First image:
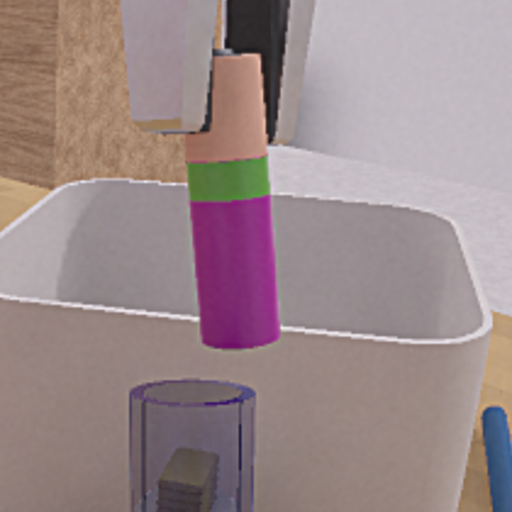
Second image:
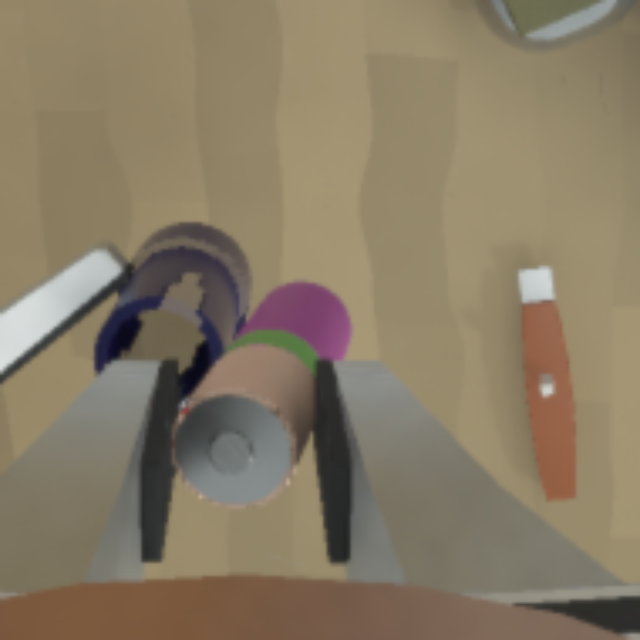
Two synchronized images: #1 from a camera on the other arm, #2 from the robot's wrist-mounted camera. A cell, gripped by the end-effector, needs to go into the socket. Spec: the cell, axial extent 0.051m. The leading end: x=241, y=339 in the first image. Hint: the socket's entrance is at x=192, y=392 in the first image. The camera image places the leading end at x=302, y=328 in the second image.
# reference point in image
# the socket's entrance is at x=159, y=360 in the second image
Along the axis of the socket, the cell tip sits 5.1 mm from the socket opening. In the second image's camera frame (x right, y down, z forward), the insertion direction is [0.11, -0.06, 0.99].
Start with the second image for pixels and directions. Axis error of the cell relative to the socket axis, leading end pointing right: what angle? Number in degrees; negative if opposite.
+8

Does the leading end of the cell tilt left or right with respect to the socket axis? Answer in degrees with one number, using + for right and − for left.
+8

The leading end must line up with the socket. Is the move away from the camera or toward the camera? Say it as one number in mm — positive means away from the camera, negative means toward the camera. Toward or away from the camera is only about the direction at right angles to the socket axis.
+11
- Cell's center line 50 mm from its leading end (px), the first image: x=218, y=56
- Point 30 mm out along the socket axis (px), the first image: x=193, y=201
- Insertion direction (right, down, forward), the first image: [0.00, 1.00, 0.09]
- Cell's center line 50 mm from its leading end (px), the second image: x=232, y=450
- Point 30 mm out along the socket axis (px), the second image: x=131, y=427
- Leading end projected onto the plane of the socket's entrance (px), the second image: x=303, y=319
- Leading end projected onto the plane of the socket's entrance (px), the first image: x=240, y=367

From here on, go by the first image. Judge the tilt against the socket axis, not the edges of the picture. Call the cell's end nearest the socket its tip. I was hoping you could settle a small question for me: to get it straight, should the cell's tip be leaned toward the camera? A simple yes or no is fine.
Yes
